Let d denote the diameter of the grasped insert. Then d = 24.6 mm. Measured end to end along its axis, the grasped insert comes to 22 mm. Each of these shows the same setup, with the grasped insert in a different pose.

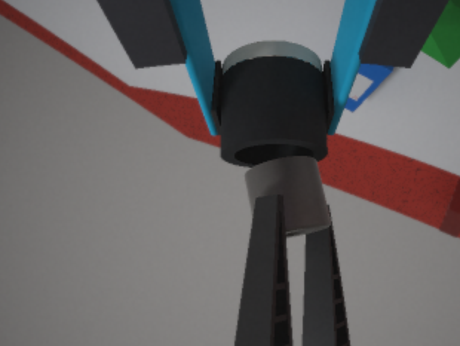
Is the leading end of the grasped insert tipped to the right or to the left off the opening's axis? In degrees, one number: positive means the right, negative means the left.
-10
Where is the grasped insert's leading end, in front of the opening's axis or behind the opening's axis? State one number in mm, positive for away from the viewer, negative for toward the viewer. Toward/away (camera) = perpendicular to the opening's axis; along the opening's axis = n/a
+0.1
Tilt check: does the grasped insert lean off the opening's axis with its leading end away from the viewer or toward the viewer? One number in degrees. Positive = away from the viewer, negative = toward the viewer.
+3
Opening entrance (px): (274, 156)
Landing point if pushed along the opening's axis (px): (280, 155)
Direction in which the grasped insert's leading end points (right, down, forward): [-0.20, -0.97, 0.12]
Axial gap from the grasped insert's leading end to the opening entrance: 4.7 mm

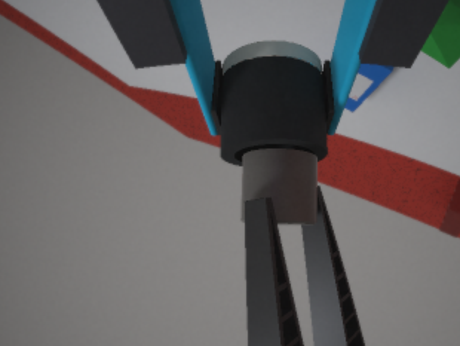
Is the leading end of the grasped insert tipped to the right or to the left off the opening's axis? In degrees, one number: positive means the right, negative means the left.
+3
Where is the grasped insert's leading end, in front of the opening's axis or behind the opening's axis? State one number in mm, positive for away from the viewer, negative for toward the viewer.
-1.5
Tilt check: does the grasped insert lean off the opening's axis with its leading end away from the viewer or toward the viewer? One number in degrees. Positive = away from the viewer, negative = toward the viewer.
-3
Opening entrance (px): (274, 156)
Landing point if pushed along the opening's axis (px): (280, 154)
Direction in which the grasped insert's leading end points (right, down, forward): [0.03, -1.00, 0.01]
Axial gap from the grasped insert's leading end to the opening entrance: 1.0 mm

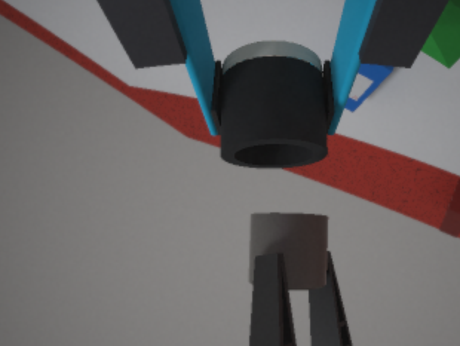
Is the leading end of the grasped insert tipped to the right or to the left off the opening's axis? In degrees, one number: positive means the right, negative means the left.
+3
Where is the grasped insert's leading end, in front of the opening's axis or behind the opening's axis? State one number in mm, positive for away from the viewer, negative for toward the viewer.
-3.5
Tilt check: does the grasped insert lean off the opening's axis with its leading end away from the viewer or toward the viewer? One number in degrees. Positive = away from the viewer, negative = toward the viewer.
-2
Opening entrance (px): (274, 156)
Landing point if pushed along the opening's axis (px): (287, 152)
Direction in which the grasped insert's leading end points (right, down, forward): [0.03, -1.00, 0.03]
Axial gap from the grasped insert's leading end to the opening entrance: 20.5 mm
